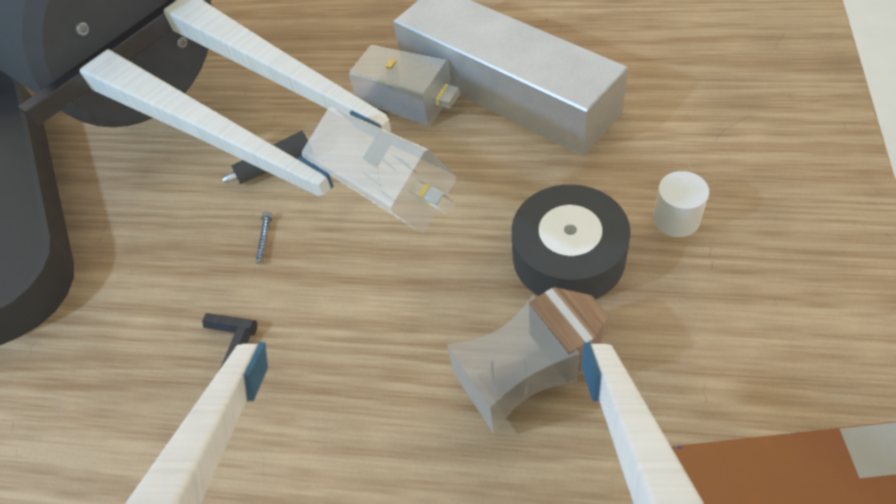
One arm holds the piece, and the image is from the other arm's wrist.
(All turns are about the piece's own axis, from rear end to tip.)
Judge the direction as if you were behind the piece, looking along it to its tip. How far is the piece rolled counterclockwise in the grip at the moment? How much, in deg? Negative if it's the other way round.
-24

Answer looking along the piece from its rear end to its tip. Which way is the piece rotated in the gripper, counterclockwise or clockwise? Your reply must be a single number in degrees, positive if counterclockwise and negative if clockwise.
-24

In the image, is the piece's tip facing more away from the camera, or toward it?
toward

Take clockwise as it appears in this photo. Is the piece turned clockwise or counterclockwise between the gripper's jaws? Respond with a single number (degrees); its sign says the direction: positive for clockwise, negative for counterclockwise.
-24
